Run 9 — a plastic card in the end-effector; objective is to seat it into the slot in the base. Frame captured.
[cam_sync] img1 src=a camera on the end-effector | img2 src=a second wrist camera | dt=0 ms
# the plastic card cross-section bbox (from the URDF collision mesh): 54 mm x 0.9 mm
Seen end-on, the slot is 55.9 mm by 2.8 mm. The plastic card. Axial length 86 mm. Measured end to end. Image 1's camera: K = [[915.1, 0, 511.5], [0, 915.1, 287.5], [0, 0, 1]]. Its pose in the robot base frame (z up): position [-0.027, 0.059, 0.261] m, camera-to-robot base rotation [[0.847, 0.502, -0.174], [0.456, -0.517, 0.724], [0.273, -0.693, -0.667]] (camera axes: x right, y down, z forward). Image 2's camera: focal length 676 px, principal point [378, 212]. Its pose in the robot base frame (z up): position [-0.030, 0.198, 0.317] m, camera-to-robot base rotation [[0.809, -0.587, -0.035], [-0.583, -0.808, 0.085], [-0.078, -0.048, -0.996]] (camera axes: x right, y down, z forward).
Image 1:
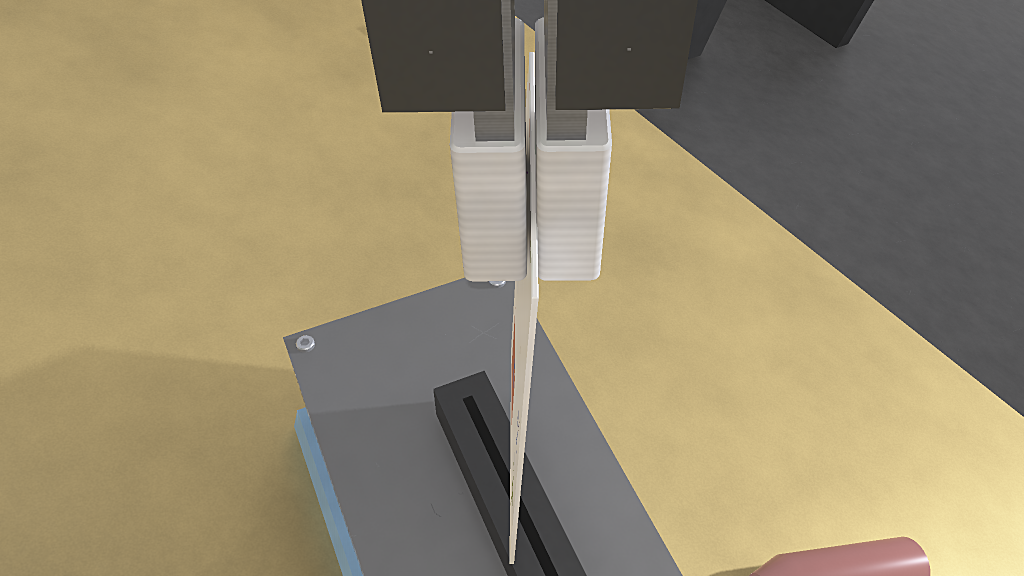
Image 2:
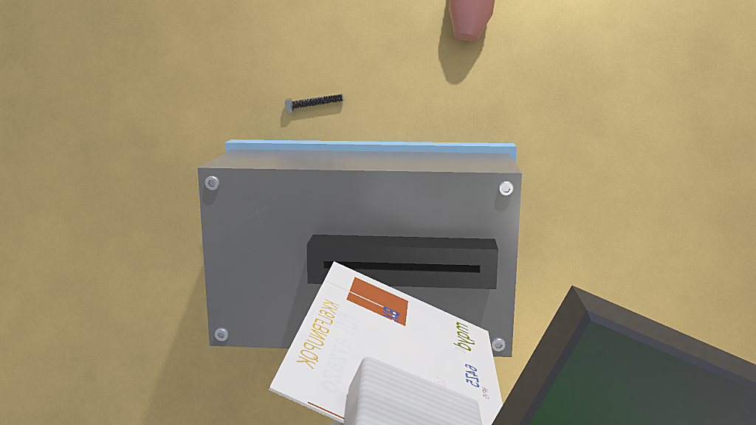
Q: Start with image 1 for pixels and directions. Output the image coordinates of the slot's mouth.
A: [508, 484]
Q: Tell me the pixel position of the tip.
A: [512, 448]
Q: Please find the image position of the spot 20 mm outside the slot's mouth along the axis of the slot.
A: [508, 444]
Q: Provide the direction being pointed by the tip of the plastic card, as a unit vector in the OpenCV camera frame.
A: [-0.04, 0.64, 0.77]
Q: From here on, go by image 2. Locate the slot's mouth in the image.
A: [401, 266]
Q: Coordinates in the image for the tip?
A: [410, 297]
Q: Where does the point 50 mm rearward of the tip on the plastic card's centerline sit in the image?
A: [403, 365]
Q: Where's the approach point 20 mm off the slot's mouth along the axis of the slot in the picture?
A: [398, 286]
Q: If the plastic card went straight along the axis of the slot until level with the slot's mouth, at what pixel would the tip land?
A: [413, 270]
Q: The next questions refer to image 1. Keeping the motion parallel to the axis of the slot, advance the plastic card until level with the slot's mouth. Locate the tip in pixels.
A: [512, 501]
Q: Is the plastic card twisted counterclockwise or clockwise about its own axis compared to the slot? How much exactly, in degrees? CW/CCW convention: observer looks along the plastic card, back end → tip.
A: Clockwise, 24°
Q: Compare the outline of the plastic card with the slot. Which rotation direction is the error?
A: Clockwise
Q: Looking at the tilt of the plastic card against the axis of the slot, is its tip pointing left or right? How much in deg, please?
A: Left, 2°
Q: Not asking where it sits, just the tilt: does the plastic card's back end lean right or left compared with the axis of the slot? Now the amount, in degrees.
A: Right, 2°
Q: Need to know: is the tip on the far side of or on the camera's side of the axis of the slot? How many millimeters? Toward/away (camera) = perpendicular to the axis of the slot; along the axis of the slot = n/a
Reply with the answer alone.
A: Camera's side, 4.4 mm
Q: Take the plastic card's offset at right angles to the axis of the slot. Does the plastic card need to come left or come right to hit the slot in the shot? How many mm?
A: Left, 0.8 mm
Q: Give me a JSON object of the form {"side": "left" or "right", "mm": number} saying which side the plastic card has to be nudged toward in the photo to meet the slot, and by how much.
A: {"side": "left", "mm": 0.8}
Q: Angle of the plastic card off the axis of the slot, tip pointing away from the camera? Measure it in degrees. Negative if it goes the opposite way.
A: -1
